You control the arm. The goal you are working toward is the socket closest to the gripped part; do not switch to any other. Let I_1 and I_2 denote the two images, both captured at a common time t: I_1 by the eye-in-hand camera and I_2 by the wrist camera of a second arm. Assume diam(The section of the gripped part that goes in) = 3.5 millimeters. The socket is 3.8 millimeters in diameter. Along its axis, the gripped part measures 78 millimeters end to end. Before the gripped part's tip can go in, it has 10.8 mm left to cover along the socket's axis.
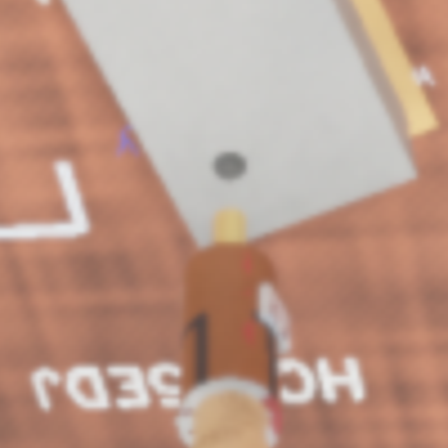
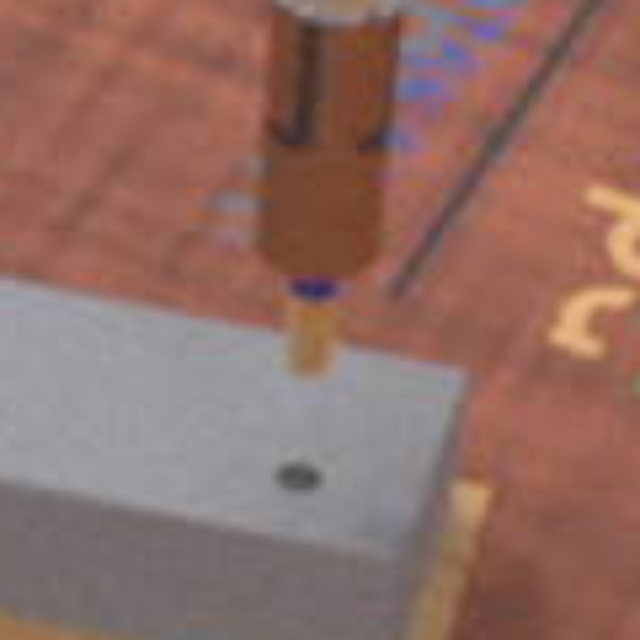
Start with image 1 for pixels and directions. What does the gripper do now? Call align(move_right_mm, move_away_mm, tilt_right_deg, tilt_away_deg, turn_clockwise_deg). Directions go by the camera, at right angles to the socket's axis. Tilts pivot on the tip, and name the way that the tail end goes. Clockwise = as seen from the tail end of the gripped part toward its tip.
align(0.0, 0.0, 0, 0, 0)
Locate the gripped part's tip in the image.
[230, 220]
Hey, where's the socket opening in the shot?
[230, 166]
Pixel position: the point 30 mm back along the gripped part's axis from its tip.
[230, 402]
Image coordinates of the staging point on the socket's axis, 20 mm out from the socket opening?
[230, 271]
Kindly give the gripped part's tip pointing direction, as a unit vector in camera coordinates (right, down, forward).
[0.00, -0.46, 0.89]
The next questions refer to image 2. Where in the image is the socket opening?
[297, 477]
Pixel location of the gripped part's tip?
[307, 364]
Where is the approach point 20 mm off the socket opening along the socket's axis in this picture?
[315, 262]
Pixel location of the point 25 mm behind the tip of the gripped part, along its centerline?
[330, 81]
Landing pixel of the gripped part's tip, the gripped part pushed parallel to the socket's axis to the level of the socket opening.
[297, 477]
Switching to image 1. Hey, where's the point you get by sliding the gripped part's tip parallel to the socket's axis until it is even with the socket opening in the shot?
[230, 166]
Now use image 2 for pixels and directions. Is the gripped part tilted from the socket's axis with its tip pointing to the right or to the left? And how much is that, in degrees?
0 degrees
